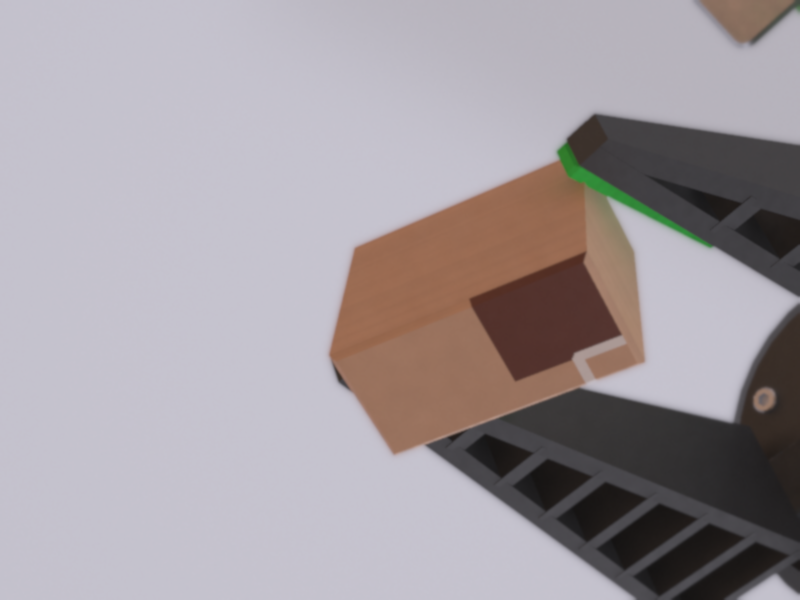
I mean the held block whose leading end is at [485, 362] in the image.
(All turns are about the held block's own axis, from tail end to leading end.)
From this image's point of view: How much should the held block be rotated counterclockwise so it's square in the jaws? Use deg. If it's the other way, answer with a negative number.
20.4
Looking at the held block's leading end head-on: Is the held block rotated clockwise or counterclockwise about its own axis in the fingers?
clockwise
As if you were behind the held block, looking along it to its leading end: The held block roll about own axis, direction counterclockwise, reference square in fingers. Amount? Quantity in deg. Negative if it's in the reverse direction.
20.4
